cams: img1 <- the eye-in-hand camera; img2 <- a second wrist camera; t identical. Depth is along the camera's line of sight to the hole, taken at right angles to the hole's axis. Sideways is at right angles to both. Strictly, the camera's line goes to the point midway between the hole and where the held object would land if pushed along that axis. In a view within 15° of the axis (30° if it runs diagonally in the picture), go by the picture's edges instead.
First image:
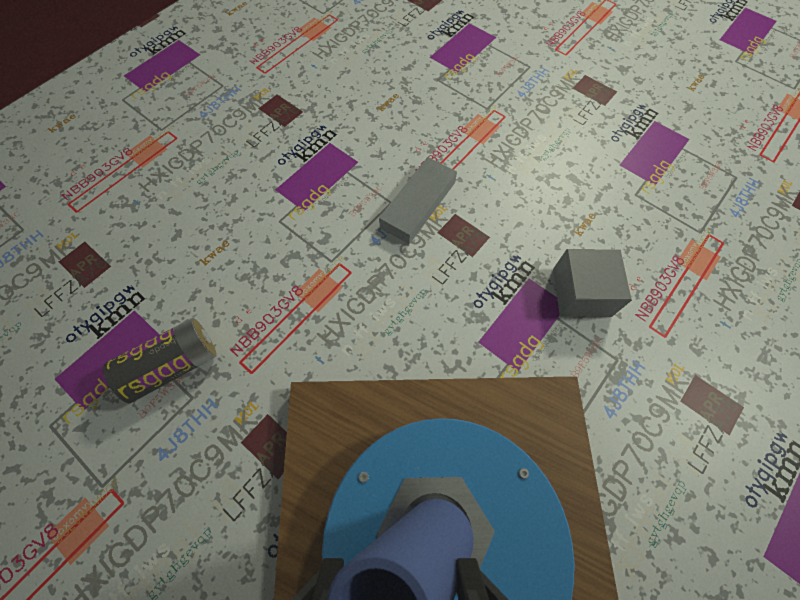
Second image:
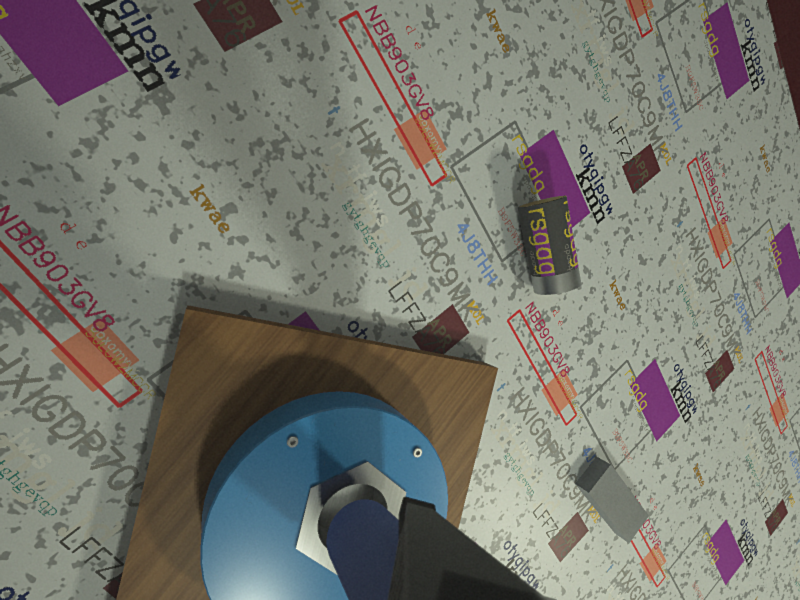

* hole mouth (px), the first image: x=435, y=532
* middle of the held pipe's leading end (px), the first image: x=438, y=537
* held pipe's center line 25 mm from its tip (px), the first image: x=425, y=555
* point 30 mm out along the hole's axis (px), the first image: x=442, y=539
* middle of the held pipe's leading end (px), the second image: x=361, y=537
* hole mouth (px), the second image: x=353, y=519
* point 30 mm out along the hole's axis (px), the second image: x=377, y=564
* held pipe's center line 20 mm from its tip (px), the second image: x=374, y=553
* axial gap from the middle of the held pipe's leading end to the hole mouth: 13.1 mm
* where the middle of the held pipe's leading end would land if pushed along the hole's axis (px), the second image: x=352, y=519
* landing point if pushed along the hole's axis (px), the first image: x=435, y=534
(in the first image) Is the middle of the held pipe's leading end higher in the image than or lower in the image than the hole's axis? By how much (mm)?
0.6 mm lower
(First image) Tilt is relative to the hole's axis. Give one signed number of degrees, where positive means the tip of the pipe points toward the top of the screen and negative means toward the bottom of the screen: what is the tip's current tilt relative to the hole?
9
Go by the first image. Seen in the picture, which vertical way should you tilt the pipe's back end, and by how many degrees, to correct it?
Up, 9°
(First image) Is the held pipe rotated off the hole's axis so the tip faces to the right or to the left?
right
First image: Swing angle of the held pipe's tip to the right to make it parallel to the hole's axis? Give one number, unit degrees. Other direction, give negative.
-16
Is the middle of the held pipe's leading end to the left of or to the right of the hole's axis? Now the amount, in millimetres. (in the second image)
0.4 mm left
